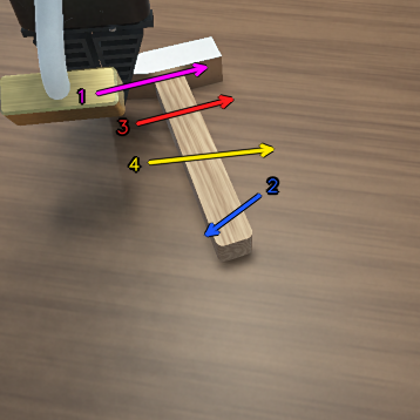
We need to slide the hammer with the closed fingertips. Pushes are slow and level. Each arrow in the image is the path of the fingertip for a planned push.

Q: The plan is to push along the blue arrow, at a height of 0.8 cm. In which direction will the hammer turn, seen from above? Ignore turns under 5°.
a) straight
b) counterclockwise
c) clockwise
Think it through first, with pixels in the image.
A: The push goes from (259, 195) to (207, 234).
In the image, it goes mostly left.
The center of mass is at (171, 78). Projected to the push's height, it's at (172, 83).
The push's line passes below the center of mass.
Pushing left, below the center of mass, turns it clockwise.
Answer: c
